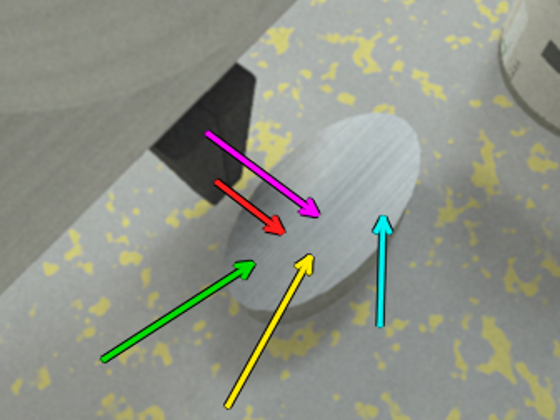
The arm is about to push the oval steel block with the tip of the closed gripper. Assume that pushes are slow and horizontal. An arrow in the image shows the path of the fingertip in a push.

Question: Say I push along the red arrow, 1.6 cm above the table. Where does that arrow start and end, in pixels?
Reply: From (217, 182) to (281, 231)

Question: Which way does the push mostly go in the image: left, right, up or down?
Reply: right

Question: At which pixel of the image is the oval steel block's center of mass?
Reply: (326, 219)

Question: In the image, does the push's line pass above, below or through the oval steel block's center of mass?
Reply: Below it

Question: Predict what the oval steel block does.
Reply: It slides, and turns counterclockwise by about 15° (seen from above).
